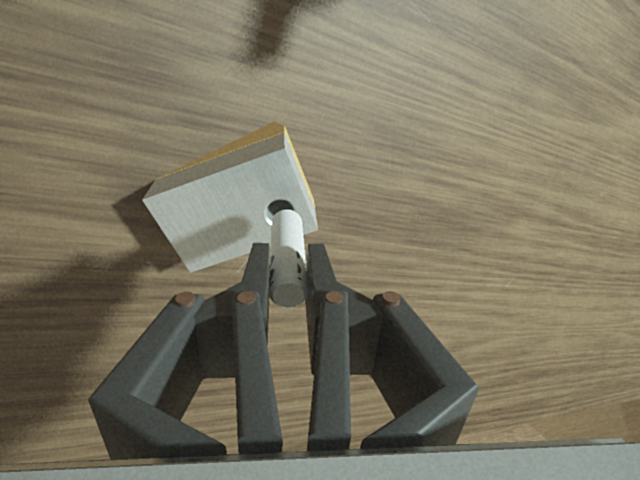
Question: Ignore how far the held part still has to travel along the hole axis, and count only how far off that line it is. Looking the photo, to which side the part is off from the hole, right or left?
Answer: Right

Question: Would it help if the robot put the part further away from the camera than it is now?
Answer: Yes
